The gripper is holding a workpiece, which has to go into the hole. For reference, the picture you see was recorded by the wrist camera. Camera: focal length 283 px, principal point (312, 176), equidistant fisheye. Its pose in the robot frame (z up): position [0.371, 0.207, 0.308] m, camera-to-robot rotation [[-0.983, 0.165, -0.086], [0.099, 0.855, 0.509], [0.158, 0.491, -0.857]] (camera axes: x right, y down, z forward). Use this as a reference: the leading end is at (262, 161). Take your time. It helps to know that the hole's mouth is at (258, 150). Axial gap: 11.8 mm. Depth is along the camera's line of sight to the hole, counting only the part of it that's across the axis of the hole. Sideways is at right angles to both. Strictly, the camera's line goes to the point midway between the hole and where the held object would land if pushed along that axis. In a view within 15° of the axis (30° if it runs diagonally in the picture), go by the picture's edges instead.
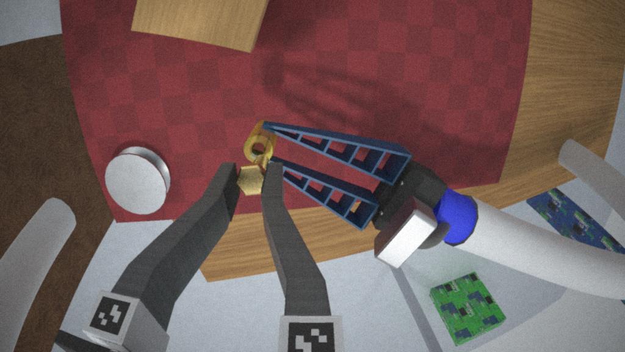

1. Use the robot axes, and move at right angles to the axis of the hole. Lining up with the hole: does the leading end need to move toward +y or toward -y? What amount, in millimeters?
4.4 mm -y
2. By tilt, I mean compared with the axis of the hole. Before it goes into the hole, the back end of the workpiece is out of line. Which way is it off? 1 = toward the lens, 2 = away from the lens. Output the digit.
1
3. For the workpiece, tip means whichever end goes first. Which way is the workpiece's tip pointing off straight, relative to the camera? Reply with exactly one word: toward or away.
away
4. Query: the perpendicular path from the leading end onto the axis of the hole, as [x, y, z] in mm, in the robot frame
[3.8, -4.4, -0.9]
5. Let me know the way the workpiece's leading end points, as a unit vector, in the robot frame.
[-0.07, 0.26, -0.96]
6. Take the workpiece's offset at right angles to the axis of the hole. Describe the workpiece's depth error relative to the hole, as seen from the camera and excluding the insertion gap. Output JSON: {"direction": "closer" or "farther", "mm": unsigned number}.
{"direction": "farther", "mm": 1.8}
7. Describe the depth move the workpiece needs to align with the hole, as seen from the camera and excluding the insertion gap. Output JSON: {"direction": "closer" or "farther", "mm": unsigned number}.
{"direction": "closer", "mm": 1.8}
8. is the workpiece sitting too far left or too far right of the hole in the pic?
too far right
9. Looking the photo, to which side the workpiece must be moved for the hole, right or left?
Left
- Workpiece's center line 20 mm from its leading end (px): (258, 168)
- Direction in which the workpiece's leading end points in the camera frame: [-0.05, -0.26, 0.96]
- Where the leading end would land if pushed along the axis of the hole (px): (264, 155)
